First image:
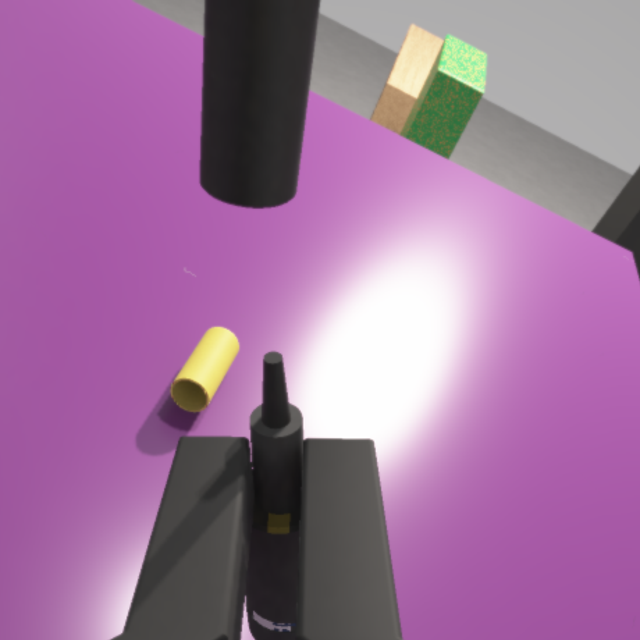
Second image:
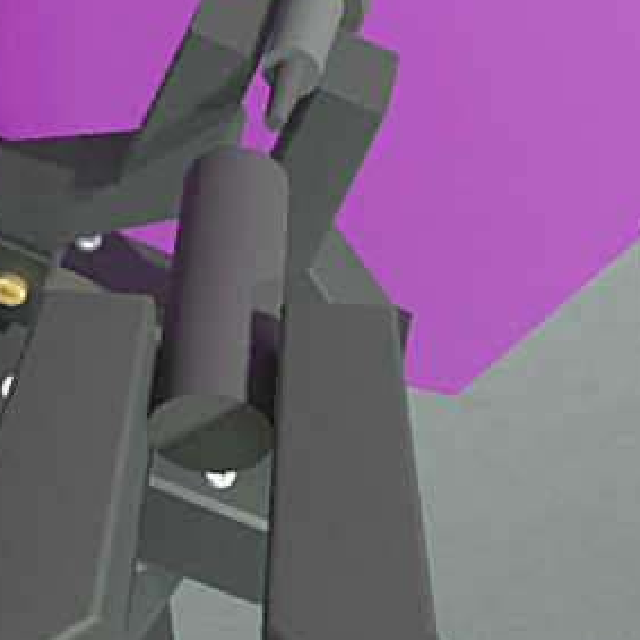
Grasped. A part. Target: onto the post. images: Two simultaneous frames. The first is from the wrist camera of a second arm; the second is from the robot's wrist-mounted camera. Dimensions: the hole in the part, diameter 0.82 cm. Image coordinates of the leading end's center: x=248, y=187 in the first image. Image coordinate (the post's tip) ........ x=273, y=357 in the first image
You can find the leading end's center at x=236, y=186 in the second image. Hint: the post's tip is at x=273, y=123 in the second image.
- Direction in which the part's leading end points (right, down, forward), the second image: [0.07, -0.73, 0.67]
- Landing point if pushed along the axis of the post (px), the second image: x=273, y=78
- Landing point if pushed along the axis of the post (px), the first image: x=258, y=330
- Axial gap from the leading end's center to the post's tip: 18.1 mm
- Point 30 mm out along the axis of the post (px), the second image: x=211, y=314

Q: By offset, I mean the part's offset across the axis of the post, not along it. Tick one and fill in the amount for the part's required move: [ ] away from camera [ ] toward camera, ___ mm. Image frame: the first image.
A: Toward camera, 5.6 mm
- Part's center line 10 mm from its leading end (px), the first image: x=256, y=84

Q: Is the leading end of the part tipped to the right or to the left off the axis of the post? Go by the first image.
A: Left
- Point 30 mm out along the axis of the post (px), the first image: x=258, y=84

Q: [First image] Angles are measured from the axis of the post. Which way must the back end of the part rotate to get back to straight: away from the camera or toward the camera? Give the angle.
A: Toward the camera, 2.6°
